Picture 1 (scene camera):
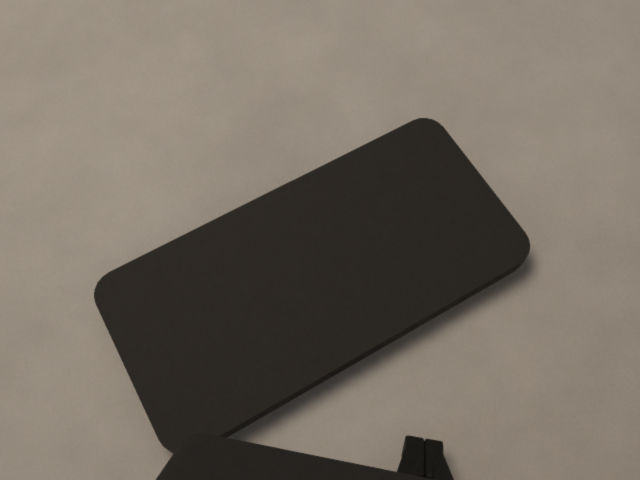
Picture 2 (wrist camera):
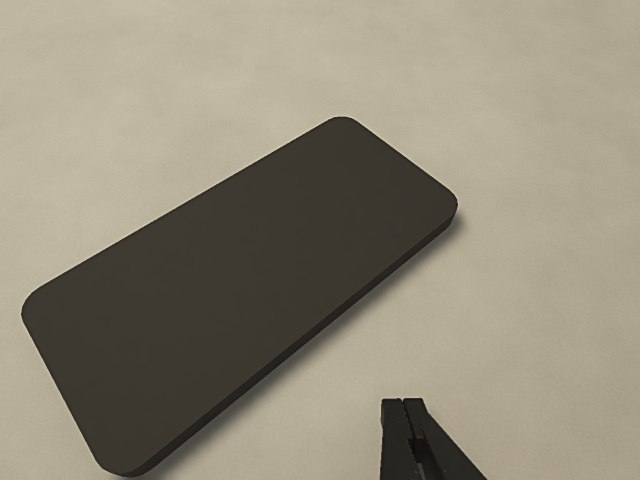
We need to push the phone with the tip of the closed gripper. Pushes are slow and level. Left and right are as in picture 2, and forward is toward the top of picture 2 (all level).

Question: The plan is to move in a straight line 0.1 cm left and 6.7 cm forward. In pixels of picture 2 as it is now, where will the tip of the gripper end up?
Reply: [381, 232]

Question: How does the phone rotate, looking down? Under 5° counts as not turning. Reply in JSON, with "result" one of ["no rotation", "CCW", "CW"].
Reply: {"result": "CCW"}

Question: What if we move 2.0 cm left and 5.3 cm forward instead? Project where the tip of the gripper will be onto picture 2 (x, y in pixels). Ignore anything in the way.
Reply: [333, 261]
